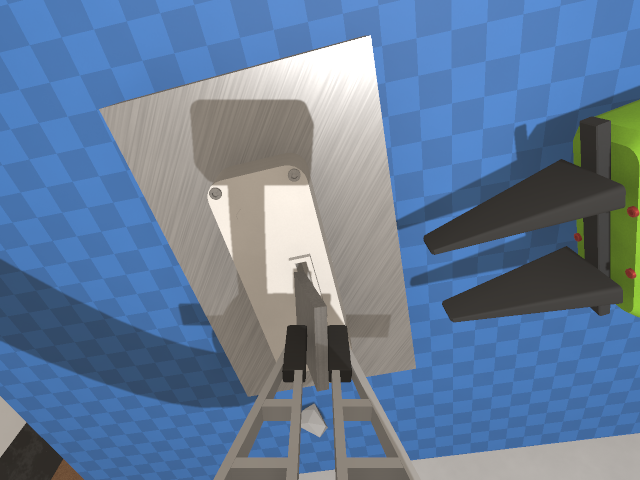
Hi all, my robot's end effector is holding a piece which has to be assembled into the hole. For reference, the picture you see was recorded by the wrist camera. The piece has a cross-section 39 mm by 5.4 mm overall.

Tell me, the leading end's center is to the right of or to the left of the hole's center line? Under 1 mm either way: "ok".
Left

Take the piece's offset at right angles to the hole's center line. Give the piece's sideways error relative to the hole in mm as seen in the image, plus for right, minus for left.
-4.7 mm

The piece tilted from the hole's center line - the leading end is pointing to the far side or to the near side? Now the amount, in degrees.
17 degrees to the far side

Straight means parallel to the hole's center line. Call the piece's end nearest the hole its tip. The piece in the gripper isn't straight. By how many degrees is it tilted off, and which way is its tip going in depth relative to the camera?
17°, tip away from the camera

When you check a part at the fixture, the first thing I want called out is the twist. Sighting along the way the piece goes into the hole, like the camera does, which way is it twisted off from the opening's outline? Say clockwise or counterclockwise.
clockwise

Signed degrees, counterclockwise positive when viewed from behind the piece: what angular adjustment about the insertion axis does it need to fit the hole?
+13

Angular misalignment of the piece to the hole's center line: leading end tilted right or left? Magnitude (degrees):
12 degrees left

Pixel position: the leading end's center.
(300, 305)

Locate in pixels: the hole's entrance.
(309, 291)

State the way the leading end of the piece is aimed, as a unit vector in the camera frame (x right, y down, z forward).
[-0.23, -0.24, 0.94]

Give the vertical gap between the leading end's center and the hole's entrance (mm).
11.5

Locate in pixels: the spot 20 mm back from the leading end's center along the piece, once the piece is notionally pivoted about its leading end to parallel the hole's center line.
(299, 331)

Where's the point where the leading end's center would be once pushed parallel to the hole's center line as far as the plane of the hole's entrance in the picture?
(301, 292)
